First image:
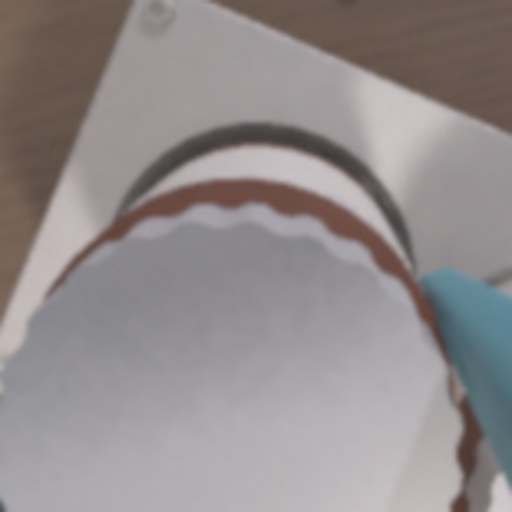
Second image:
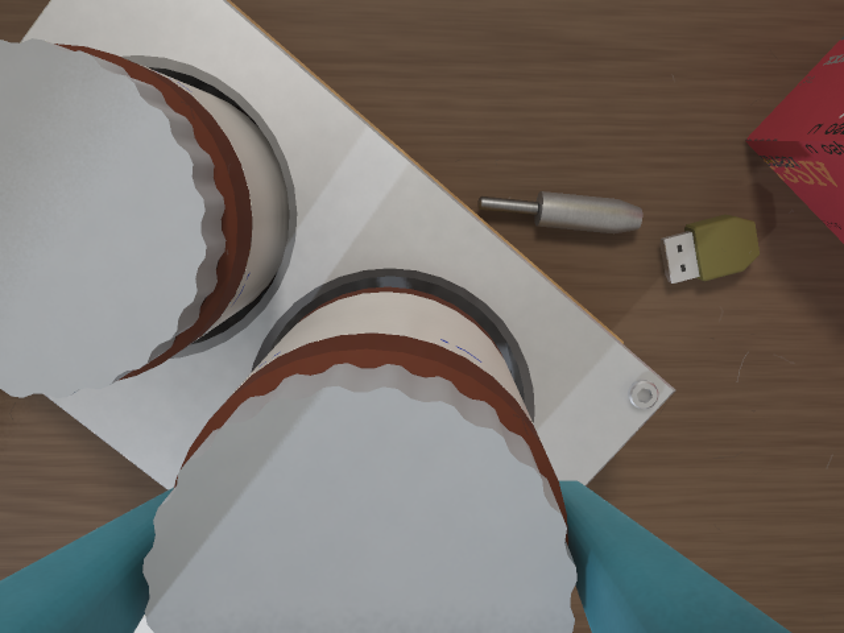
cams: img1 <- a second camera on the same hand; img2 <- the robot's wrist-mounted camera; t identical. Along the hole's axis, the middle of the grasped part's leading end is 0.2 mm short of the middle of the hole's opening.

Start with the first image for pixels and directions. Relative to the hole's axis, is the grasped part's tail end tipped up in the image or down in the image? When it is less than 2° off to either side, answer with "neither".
neither
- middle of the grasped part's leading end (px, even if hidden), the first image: (260, 279)

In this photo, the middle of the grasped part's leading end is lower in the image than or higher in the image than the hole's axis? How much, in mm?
0 mm
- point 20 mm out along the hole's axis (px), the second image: (386, 440)
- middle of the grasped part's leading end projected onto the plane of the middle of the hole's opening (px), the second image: (388, 411)
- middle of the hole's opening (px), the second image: (390, 411)
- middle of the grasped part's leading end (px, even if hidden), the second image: (388, 411)
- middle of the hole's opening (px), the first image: (258, 278)
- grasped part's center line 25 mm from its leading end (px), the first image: (253, 314)
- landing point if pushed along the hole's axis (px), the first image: (260, 279)
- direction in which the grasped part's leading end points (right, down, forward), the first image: [0.02, -0.11, 0.99]
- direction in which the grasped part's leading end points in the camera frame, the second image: [0.01, -0.18, 0.98]
